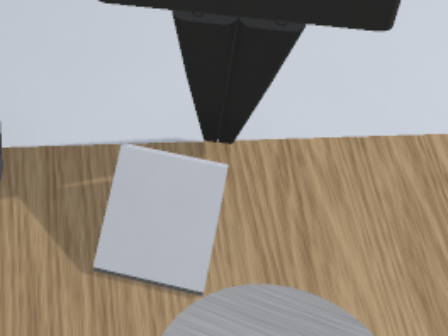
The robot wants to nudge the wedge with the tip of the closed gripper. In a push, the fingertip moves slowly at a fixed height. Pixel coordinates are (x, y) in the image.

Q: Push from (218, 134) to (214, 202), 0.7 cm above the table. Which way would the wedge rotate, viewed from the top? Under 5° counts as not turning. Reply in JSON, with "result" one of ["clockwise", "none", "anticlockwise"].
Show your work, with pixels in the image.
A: In the image, it goes mostly down.
The center of mass is at (163, 210).
The push's line passes right of the center of mass.
Pushing down, right of the center of mass, turns it clockwise.
Answer: {"result": "clockwise"}
